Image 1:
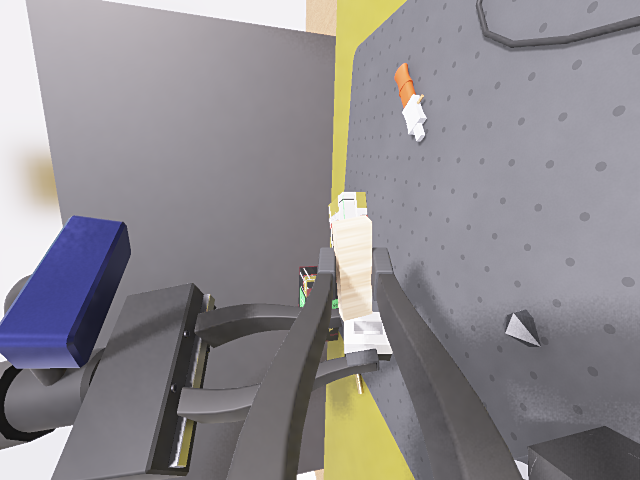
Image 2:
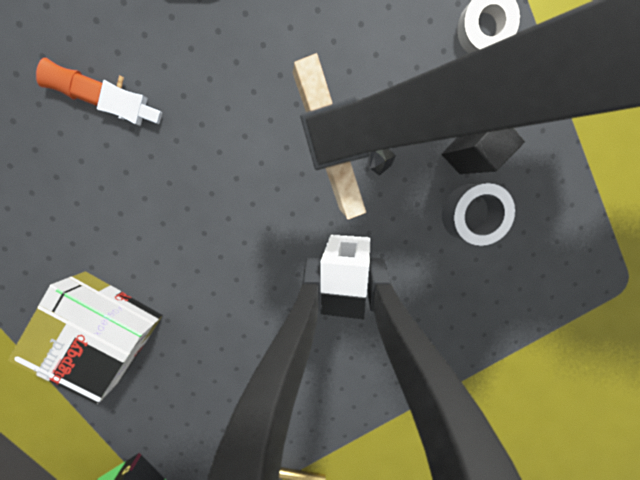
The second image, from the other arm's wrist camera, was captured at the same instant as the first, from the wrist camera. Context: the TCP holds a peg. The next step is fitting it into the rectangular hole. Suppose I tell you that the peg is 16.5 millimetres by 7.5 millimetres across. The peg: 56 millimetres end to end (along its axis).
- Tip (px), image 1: (355, 313)
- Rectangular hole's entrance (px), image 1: (368, 327)
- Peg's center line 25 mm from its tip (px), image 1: (353, 276)
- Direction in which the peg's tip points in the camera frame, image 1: [0.09, 0.87, 0.48]
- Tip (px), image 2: (351, 210)
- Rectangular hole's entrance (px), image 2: (347, 248)
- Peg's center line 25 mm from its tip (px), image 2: (332, 151)
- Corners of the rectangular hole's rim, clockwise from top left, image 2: (340, 240), (357, 241), (355, 257), (336, 256)
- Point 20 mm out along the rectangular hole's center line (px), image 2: (349, 208)
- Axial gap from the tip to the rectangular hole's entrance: 22 mm
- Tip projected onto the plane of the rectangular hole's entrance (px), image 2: (349, 256)
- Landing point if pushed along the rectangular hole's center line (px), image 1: (354, 329)
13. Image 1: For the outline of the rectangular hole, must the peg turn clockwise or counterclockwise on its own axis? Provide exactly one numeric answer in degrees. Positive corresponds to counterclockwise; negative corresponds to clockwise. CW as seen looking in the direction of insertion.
-18
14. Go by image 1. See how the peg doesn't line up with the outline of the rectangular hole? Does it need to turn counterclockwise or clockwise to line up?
clockwise
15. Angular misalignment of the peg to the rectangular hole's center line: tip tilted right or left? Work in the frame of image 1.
Right
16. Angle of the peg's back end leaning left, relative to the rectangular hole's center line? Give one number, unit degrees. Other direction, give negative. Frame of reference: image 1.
4
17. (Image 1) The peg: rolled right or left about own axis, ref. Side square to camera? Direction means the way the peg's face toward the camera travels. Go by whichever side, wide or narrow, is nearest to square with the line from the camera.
Right
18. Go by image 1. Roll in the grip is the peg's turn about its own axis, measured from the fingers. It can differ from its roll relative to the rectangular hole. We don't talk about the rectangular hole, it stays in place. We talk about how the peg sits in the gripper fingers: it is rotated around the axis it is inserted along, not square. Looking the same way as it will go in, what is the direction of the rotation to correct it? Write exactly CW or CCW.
CW
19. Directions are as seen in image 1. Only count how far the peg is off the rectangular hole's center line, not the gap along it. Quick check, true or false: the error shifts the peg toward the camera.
True
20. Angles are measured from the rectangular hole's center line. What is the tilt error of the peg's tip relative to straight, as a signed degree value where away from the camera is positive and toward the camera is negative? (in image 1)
-19°
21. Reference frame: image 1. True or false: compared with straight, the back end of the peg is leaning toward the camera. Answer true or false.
false
